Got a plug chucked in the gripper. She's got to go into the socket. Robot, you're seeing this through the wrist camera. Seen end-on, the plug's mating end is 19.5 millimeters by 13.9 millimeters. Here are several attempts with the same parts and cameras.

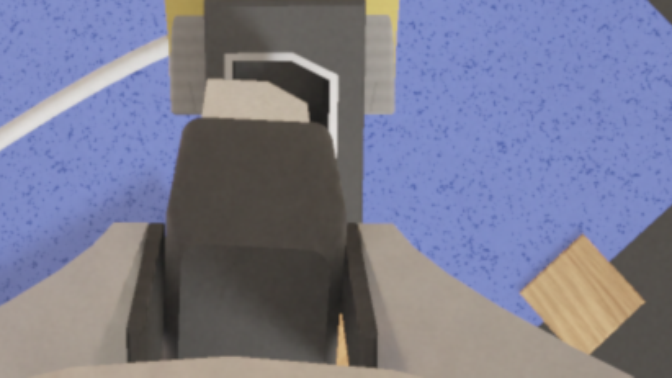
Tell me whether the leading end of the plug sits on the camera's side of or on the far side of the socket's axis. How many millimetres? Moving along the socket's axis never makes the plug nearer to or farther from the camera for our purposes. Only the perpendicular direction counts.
Camera's side, 0.3 mm
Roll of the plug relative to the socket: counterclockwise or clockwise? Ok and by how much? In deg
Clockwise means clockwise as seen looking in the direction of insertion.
Clockwise, 3 degrees
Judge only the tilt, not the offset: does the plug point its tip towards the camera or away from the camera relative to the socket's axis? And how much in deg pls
0 degrees

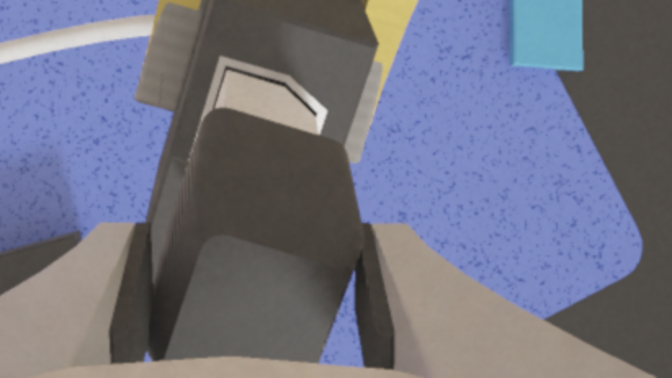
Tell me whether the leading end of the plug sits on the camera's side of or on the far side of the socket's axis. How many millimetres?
Far side, 0.1 mm
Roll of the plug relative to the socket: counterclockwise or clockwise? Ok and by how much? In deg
Clockwise, 1 degree
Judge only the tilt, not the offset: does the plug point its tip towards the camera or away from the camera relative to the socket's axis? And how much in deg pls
Towards, 1 degree

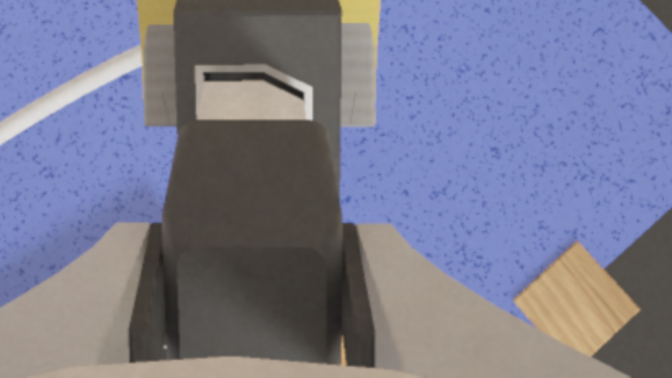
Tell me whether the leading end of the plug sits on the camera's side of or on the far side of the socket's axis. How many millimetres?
0.0 mm
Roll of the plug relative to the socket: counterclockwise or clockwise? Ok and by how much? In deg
0 degrees
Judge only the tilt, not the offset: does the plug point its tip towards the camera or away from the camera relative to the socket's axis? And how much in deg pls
0 degrees

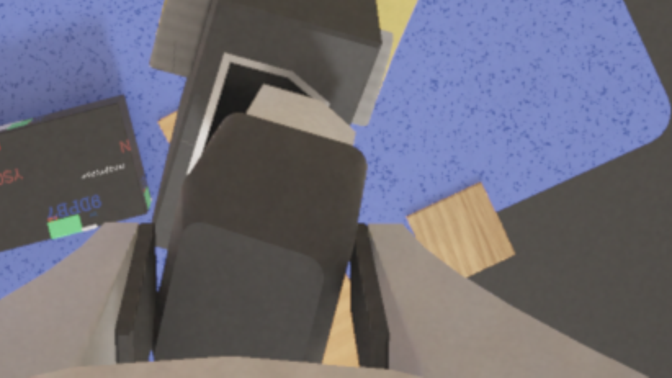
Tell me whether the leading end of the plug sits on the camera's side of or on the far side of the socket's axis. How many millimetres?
Far side, 0.8 mm
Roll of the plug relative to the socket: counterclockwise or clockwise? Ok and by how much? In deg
Counterclockwise, 5 degrees
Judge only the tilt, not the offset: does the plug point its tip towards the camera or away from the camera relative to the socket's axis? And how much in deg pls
Away, 14 degrees
